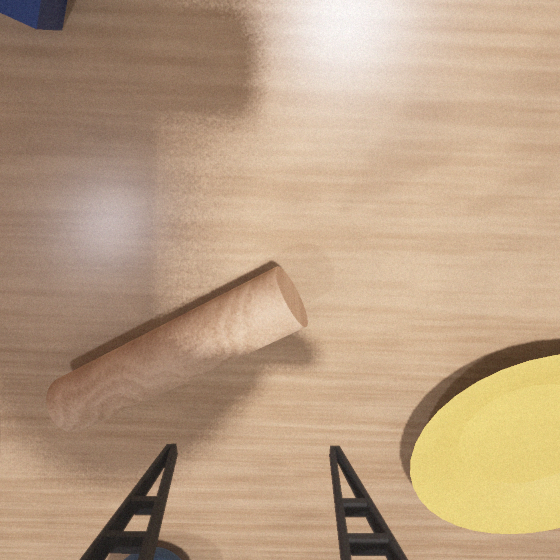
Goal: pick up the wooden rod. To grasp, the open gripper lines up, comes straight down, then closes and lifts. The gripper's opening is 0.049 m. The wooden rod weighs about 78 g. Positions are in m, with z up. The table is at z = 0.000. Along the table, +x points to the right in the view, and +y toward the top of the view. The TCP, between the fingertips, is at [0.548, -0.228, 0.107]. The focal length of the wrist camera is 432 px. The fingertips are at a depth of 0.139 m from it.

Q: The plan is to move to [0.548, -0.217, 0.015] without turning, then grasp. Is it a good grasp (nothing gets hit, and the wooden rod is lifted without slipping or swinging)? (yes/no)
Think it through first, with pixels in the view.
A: Open fingertips: [214, 279] and [312, 280]
Their height above the table: 0.015 m
Way in: clear.
The fingers overlap it by 0.016 m from their tips.
They meet a corner or a slope.
That's too steep for friction to hold.
Answer: no

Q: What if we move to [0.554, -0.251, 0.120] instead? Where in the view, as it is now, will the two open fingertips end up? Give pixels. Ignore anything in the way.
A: [197, 528] and [349, 529]

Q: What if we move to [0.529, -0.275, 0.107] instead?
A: [140, 534] and [271, 535]

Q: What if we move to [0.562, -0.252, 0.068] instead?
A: [236, 411] and [350, 412]

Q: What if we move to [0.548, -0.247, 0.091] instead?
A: [191, 447] and [322, 448]

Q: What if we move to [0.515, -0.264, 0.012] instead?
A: [162, 350] and [250, 351]

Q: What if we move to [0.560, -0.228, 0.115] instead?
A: [213, 468] and [372, 469]

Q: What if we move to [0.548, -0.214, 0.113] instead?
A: [167, 430] and [334, 432]

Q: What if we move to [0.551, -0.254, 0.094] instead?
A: [199, 467] and [329, 468]
